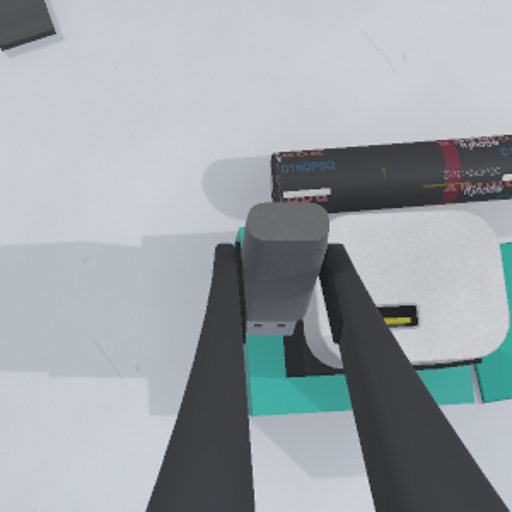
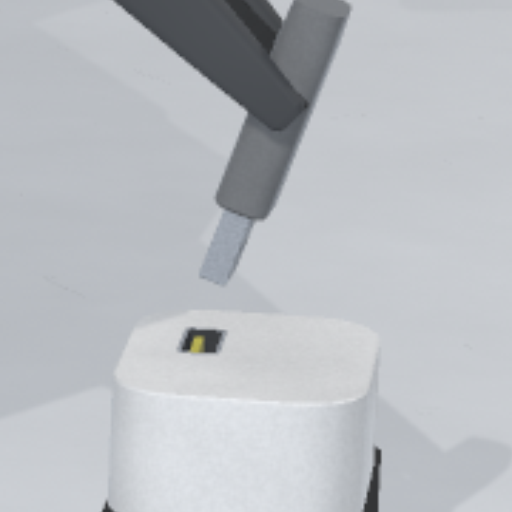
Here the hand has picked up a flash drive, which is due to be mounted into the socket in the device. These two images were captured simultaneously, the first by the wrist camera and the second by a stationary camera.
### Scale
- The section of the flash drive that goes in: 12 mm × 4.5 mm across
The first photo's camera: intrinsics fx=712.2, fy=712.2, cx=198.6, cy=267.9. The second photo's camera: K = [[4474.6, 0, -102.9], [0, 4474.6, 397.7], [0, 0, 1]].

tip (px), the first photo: (267, 326)
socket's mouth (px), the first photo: (391, 316)
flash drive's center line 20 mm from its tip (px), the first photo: (274, 288)
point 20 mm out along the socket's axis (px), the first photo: (418, 306)
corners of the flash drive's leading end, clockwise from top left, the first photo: (241, 318), (291, 318), (292, 335), (242, 335)
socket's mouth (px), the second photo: (202, 341)
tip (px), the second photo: (216, 273)
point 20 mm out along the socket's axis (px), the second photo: (207, 212)
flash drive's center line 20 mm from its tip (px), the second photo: (262, 158)
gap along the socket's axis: 2 mm
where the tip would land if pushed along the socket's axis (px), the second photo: (216, 287)
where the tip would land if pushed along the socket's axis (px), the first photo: (265, 327)

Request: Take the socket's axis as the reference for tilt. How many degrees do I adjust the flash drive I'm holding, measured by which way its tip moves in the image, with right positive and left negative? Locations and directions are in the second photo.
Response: 18.2°

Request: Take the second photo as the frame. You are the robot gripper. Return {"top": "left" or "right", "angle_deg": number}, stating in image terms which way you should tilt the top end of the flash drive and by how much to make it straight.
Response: {"top": "left", "angle_deg": 18.2}

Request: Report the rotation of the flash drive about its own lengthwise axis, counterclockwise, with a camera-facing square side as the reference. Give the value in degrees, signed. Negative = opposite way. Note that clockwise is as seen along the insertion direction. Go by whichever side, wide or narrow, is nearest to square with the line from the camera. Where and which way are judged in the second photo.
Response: -3.6

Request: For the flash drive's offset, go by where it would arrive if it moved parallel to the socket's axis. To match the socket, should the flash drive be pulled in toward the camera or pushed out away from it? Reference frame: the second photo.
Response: Pulled in

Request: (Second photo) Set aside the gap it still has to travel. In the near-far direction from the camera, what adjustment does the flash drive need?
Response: Move it nearer the camera.

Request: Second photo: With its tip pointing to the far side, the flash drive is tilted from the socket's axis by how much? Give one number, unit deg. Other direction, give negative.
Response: 1.3

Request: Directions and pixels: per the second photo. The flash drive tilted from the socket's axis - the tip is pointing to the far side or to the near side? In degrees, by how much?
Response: 1.3° to the far side

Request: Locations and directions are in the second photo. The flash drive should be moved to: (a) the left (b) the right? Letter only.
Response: a

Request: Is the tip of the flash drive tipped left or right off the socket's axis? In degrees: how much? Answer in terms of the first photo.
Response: 1.4° right

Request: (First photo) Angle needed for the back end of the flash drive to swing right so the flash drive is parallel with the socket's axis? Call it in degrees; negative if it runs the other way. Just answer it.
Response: 1.4

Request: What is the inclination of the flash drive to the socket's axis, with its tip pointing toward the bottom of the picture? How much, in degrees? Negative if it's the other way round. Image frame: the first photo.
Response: 18.2

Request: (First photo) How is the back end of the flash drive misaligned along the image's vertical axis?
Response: Tilted up

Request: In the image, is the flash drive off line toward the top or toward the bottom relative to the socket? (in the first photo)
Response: Toward the bottom

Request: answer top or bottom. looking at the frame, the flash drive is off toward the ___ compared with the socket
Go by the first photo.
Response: bottom
